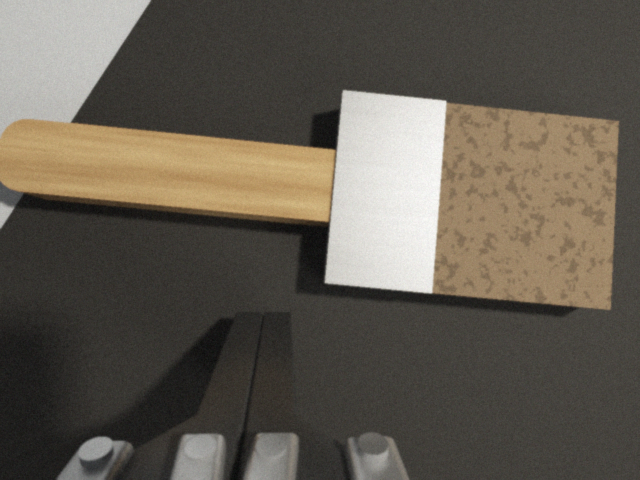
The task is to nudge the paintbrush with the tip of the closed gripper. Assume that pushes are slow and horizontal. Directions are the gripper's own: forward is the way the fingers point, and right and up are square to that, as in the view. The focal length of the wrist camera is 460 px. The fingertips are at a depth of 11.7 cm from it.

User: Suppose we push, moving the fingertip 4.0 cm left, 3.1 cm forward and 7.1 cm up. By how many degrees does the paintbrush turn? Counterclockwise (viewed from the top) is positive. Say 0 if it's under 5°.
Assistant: -28

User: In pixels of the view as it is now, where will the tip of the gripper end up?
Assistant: (115, 56)

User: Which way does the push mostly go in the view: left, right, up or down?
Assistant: up

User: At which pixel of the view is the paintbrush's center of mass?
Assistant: (363, 193)

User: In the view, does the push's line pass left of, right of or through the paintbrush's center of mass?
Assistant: Left of it

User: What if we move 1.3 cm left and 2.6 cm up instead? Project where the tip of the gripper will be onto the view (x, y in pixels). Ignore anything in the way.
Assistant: (206, 256)

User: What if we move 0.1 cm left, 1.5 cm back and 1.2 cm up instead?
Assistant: (253, 342)
